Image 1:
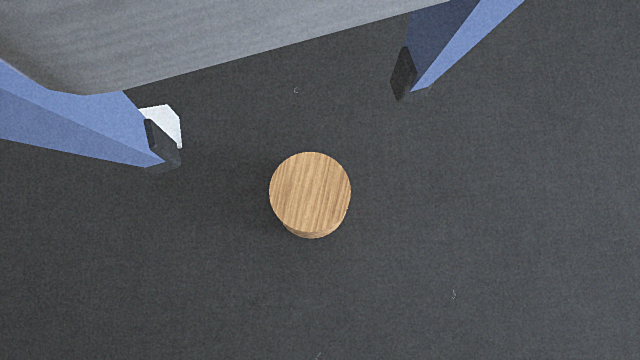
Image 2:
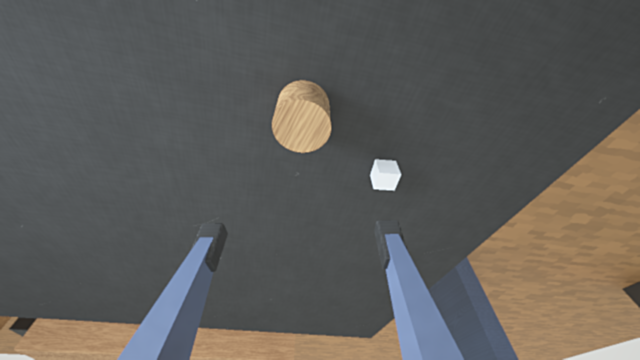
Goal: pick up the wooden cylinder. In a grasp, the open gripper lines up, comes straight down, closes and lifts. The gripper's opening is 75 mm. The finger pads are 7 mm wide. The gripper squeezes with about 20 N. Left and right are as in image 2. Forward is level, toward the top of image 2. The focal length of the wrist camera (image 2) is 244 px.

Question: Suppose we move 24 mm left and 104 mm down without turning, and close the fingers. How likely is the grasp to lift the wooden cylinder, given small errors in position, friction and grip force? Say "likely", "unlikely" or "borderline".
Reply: unlikely

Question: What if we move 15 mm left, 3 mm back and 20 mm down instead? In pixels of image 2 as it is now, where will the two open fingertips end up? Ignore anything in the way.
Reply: (211, 203) and (342, 201)

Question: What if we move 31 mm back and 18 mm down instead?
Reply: (246, 234) and (362, 232)

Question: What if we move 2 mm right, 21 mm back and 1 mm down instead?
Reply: (240, 249) and (373, 247)

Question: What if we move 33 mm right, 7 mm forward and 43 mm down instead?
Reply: (295, 164) and (416, 162)

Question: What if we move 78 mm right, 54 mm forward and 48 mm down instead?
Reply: (380, 85) and (529, 82)

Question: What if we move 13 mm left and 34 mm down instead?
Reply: (220, 183) and (343, 180)

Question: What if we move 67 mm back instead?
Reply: (251, 287) and (360, 286)
